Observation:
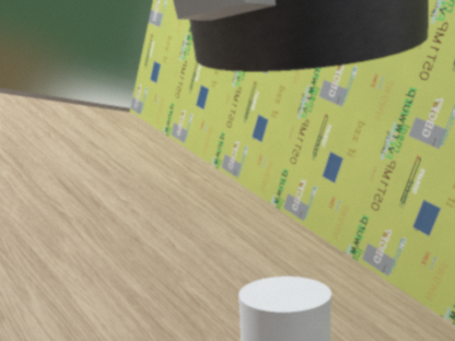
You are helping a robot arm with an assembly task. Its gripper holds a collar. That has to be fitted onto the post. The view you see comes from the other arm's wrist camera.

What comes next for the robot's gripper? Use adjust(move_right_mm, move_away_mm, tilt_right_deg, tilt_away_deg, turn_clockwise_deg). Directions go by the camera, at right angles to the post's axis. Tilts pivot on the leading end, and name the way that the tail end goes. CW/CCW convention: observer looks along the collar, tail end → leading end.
adjust(-5.1, 2.6, 4, 8, 0)
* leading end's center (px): [310, 46]
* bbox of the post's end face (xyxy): [238, 276, 331, 311]
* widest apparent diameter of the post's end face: 92 px
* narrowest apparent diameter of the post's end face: 35 px
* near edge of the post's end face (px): [284, 312]
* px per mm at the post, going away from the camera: 1.9
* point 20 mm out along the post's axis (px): [283, 196]
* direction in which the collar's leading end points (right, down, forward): [0.10, 0.88, 0.46]
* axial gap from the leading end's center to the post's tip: 47.1 mm
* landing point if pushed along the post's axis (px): [310, 297]
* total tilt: 9°
